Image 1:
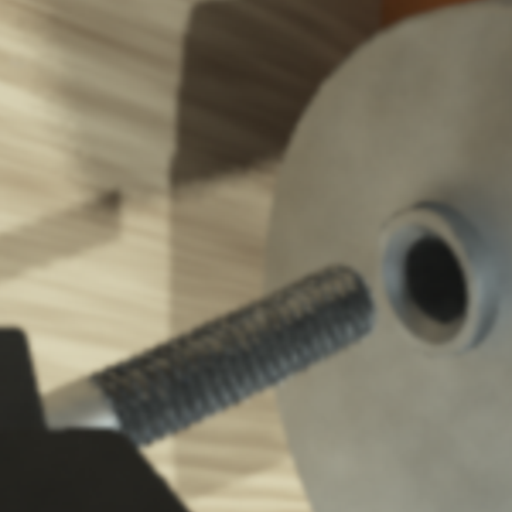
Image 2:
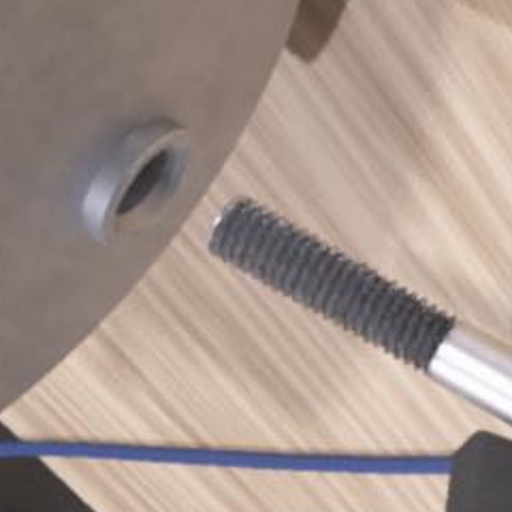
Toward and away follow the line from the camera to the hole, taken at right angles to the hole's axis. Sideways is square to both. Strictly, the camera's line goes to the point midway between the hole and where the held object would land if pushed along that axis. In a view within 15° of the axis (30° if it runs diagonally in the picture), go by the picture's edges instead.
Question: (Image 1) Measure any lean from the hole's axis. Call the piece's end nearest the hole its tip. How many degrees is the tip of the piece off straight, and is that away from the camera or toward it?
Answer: 2°, toward the camera

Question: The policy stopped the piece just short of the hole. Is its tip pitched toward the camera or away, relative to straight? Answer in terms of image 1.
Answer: Its tip is pitched toward the camera.

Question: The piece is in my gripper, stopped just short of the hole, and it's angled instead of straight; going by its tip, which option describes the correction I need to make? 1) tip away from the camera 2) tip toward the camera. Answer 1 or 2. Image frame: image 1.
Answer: 1

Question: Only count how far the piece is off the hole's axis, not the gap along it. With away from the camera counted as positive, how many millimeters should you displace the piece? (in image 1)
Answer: -1.5 mm

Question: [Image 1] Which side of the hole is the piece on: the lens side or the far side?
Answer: the far side

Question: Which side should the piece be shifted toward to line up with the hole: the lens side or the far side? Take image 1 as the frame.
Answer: the lens side

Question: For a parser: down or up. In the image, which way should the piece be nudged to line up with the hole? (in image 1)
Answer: down

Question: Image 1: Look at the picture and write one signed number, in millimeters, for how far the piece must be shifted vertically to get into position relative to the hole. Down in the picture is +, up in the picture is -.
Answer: +1.6 mm

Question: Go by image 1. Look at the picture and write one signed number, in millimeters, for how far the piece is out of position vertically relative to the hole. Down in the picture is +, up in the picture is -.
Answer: -1.6 mm

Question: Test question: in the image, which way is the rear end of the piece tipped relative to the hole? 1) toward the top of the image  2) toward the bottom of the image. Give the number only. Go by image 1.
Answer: 2

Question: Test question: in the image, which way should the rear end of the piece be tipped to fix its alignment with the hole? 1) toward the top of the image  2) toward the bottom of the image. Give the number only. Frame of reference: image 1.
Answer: 1

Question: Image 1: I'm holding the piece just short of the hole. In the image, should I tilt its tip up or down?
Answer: Down
